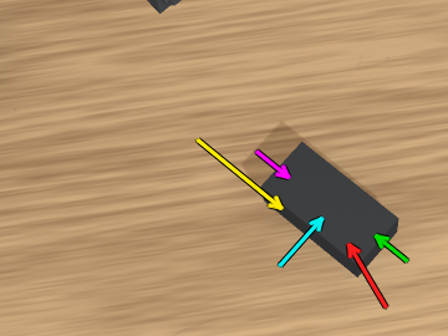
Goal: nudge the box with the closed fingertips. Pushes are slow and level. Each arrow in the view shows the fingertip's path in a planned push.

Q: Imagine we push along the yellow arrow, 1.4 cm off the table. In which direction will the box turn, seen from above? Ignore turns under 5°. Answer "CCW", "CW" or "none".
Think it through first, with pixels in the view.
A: The push goes from [198, 140] to [280, 207].
In the view, it goes mostly right.
The center of mass is at [329, 209].
The push's line passes below the center of mass.
Pushing right, below the center of mass, turns it counterclockwise.
Answer: CCW
